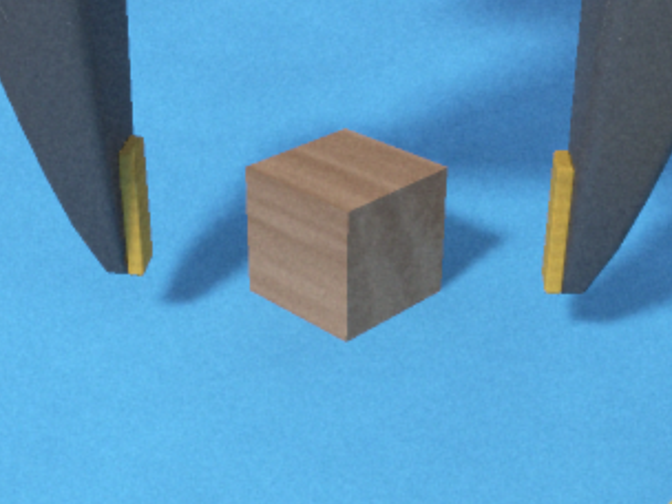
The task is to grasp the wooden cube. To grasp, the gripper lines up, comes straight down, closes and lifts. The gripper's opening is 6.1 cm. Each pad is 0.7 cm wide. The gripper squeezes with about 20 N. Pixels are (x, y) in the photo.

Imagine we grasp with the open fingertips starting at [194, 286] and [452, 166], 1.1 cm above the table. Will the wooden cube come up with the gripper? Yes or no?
Yes
